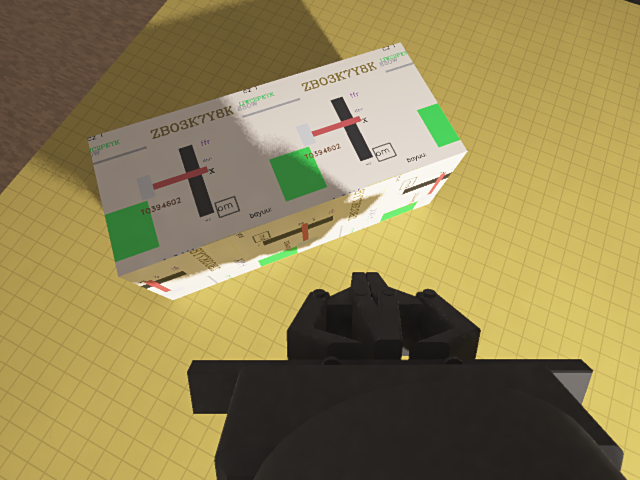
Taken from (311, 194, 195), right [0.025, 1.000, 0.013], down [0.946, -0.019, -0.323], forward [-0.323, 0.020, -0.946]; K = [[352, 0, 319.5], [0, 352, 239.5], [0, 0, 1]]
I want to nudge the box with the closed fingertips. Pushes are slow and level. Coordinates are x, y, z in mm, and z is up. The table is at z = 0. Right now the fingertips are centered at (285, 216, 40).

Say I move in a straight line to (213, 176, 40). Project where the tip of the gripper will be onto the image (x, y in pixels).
(275, 154)

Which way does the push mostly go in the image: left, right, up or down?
up

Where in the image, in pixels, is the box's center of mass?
(282, 175)

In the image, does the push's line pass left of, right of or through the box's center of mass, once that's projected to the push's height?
Through it

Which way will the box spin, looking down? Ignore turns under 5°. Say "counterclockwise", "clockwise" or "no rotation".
no rotation

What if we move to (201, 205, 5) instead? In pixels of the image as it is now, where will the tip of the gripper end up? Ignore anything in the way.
(329, 168)

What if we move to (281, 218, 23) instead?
(363, 293)
